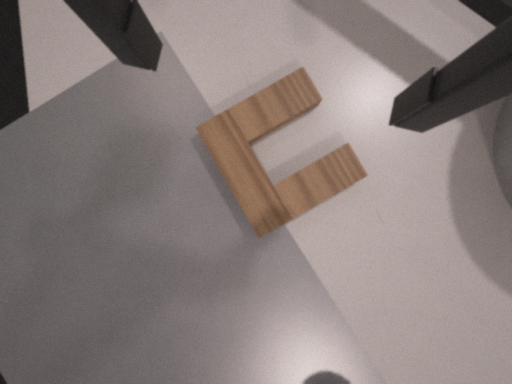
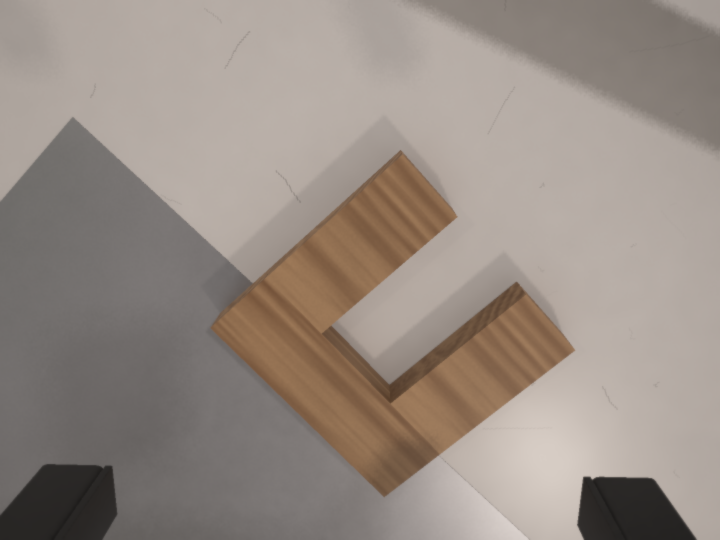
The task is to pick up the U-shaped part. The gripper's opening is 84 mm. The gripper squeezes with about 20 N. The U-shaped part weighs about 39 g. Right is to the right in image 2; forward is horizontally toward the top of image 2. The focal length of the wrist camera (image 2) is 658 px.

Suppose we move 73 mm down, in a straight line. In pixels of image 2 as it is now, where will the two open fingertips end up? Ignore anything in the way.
(211, 338) and (502, 343)

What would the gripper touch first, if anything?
Nothing

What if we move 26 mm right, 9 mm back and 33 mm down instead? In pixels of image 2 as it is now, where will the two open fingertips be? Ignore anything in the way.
(285, 438) and (648, 446)

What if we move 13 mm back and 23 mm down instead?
(161, 477) and (542, 486)

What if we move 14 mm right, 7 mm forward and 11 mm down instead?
(202, 427) and (636, 437)
